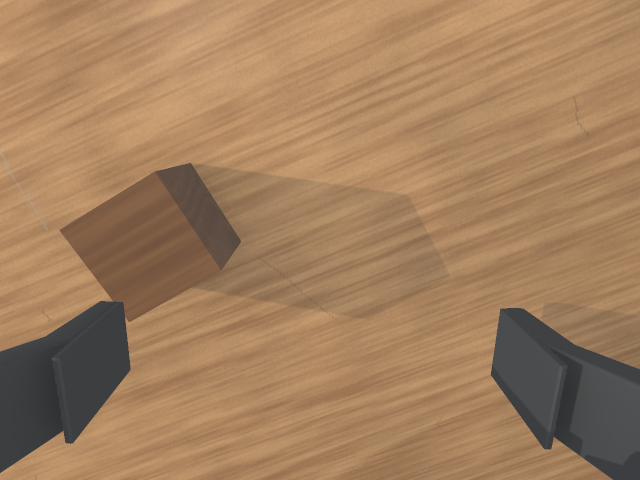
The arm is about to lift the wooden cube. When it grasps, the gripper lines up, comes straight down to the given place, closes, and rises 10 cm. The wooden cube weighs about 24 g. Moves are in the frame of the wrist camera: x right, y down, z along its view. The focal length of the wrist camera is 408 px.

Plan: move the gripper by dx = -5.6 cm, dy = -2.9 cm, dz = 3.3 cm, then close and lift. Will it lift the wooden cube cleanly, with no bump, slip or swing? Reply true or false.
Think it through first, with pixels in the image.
Open fingertips: (5, 224) and (283, 230)
Their height above the table: 1.8 cm
Way in: clear.
The fingers overlap it by 1.6 cm from their tips.
Width at the pads: 4.0 cm
Once gripped, the pads press on it about 5° from head-on.
Weight: about 24 g
Center of mass: (162, 236), 0.4 cm horizontally from the middle of where it's gripped
The pads can hold that.
Answer: true
